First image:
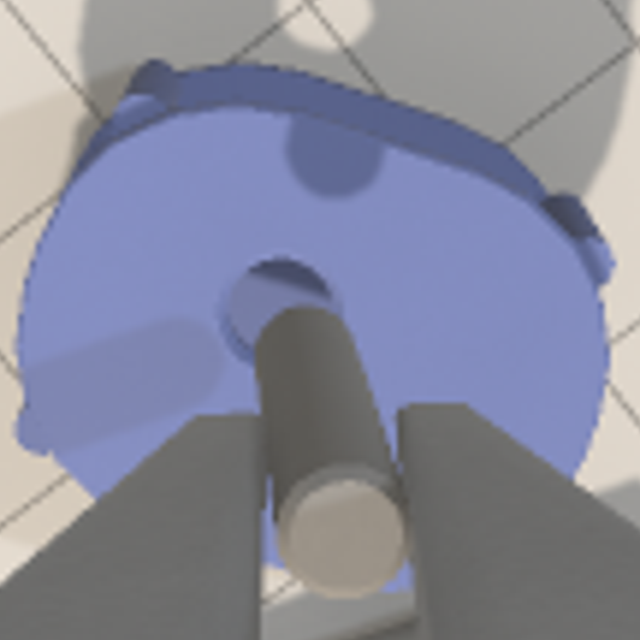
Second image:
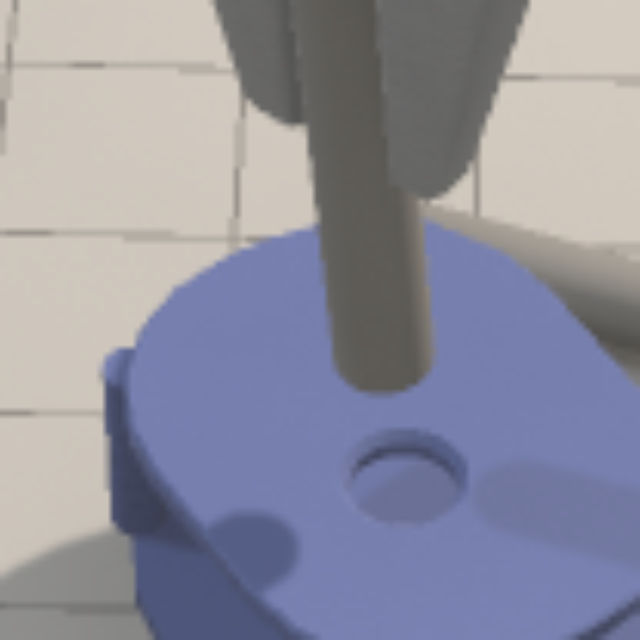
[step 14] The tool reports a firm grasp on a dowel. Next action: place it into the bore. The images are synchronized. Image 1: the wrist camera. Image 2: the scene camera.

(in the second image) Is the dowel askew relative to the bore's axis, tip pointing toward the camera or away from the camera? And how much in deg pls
1° away
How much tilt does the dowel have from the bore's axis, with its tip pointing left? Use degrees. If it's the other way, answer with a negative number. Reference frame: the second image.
-4
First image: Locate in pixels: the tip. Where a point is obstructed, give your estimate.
(304, 353)
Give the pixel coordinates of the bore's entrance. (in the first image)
(280, 312)
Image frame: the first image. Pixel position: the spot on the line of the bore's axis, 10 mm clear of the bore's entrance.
(279, 343)
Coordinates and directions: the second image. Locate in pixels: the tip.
(385, 362)
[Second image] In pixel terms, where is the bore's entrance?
(403, 477)
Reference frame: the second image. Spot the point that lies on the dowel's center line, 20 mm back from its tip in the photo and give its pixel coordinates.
(367, 197)
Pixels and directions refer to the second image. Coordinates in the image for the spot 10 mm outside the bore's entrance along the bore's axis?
(404, 398)
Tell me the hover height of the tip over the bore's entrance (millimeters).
13
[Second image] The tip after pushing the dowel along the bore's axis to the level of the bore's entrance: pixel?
(384, 465)
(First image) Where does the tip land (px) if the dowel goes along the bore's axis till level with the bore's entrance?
(304, 312)
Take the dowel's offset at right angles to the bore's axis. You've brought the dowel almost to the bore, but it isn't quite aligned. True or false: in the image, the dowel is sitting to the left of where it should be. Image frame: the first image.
False
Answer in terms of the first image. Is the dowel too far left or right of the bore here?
right
